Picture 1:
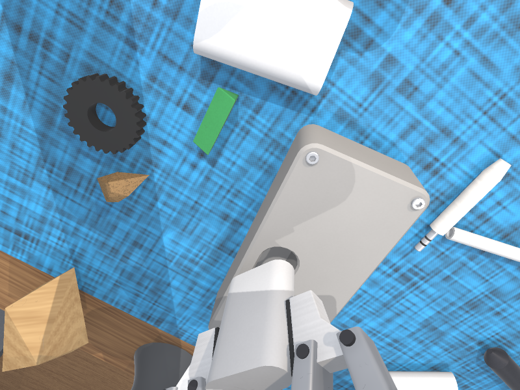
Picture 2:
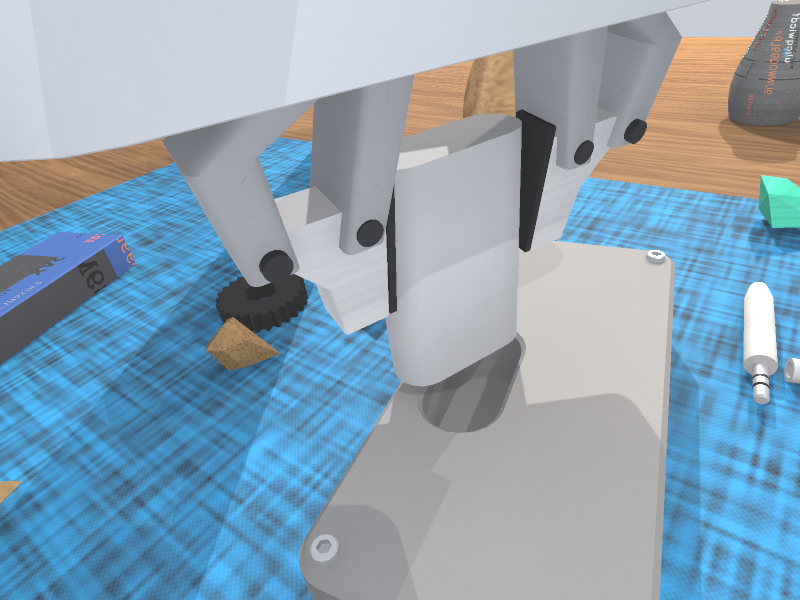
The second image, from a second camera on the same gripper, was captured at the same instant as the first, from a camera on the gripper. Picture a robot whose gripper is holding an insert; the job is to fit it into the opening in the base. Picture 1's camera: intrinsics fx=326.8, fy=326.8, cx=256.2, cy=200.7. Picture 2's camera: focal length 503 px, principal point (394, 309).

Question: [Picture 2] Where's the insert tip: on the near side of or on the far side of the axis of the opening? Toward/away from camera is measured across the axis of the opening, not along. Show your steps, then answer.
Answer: Picture 2: tip at (456, 346), opening at (473, 371)
Picture 1: tip at (261, 278), opening at (270, 276)
Let g be the gap along the axis, d the offset away from picture 2's camera, and s the offset to the right in picture 2
s ≈ -3.9 mm
In picture 2 it looks 5.7 mm out along the axis: 0.73 g + 0.68 d + 0.01 s = 5.7
In picture 1 it looks 1.1 mm out along the axis: 0.69 g - 0.72 d - 0.01 s = 1.1
Solving: g = 4.9 mm, d = 3.2 mm
Final answer: Far side
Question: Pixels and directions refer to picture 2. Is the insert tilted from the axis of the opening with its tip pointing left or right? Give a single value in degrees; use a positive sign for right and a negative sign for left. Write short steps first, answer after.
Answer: Tip at (456, 346)
30 mm back along its center line: (448, 234)
If it were straight, that would be at (450, 233)
The difference has a component of 1.4 px left
At about 4.99 px/mm, that's 1.4 / 4.99 = 0.3 mm
Its tail end leans asin(0.3 / 30) = 1° that way, so its tip points right
Final answer: 1
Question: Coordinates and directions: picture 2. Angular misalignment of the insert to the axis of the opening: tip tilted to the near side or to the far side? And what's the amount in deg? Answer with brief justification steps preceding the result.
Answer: Tip at (456, 346)
30 mm back along its center line: (448, 234)
If it were straight, that would be at (450, 233)
The difference has a component of 1.4 px to the near side
At about 2.3 px/mm, that's 1.4 / 2.3 = 0.6 mm
Its tail end leans asin(0.6 / 30) = 1° that way, so its tip points to the far side
Final answer: 1° to the far side
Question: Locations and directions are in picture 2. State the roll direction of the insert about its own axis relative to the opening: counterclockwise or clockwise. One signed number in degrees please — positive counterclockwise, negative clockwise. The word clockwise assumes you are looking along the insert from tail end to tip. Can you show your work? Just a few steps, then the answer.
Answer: Across its tip, its midline runs from (399, 377) to (508, 319)
Matched to the opening, that would run from (431, 394) to (477, 307)
So it's rolled about 33° clockwise
Final answer: -33
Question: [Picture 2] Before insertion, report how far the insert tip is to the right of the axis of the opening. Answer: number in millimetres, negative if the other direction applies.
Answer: -3.9
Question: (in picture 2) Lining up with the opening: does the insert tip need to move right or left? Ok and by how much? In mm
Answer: 3.9 mm right
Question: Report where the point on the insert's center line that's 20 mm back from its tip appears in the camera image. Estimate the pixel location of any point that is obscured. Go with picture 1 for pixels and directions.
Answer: (256, 313)
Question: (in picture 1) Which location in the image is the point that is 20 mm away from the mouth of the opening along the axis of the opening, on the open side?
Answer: (267, 309)
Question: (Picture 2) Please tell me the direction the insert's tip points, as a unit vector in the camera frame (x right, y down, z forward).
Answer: [0.12, 0.80, 0.59]
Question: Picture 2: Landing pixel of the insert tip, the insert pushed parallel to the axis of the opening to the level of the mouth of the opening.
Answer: (457, 362)
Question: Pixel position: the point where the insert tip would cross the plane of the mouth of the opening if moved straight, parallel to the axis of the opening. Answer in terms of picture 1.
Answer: (262, 271)
